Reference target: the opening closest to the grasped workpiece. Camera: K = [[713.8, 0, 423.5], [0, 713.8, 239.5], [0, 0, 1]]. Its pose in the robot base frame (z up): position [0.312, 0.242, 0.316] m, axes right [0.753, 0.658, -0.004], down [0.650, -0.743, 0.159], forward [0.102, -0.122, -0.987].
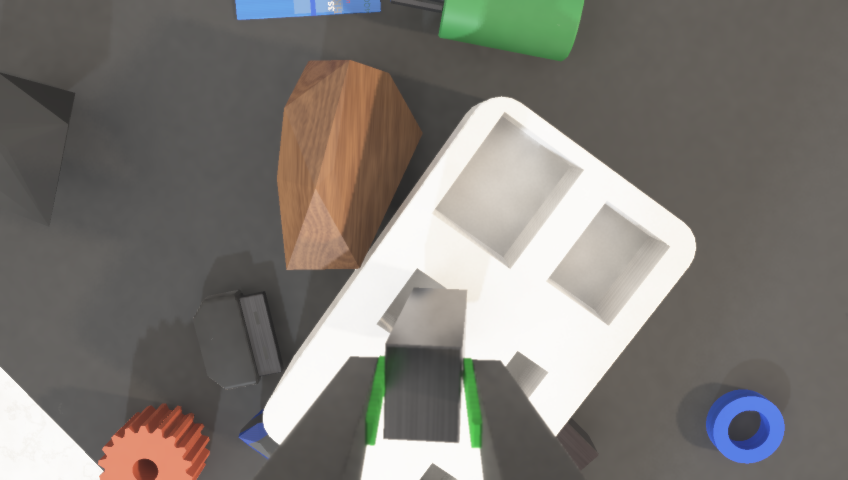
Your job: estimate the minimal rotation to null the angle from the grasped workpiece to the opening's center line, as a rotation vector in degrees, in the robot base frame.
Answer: [0, 5, 0]
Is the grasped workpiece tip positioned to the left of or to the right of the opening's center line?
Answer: right
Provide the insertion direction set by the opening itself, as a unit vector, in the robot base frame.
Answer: [0.00, 0.00, -1.00]
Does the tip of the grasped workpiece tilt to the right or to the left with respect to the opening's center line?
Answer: right
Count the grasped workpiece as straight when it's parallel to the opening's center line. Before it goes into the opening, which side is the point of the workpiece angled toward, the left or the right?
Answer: It's angled toward the right.
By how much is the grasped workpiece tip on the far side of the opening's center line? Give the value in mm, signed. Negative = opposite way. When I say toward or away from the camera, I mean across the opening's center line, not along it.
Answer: 1.3
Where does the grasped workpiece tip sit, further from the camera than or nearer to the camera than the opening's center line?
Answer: further
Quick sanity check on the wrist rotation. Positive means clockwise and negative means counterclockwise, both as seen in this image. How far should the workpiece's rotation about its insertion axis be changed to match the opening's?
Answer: 34°
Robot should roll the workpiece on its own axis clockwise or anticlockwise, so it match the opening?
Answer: clockwise
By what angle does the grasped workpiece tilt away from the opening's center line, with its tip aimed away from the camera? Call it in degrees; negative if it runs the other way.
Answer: 3
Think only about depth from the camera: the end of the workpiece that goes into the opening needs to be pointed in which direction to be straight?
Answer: Toward the camera
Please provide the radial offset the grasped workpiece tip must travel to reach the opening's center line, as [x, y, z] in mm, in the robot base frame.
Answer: [-5.7, -3.4, 0.0]
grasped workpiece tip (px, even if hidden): [439, 321]
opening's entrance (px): [419, 312]
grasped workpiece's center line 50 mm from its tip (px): [429, 365]
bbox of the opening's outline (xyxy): [376, 267, 463, 355]
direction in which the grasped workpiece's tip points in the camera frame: [0.07, -0.11, 0.99]
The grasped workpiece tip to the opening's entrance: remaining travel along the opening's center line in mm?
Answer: Can't tell exactly when looking along the axis: probably 0 to 16 mm. A side view would help.
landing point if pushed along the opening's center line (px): [439, 315]
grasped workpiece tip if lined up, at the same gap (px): [419, 318]
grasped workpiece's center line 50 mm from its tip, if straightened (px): [443, 376]
